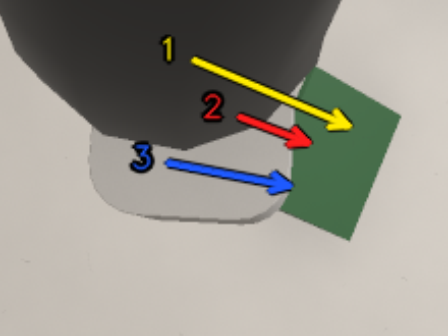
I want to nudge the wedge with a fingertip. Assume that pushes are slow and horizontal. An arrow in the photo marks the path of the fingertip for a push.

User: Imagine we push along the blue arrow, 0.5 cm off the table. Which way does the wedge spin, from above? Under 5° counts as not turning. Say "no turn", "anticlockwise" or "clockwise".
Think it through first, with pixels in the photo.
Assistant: The push goes from [168, 162] to [288, 185].
In the photo, it goes mostly right.
The center of mass is at [317, 150].
The push's line passes below the center of mass.
Pushing right, below the center of mass, turns it counterclockwise.
Answer: anticlockwise
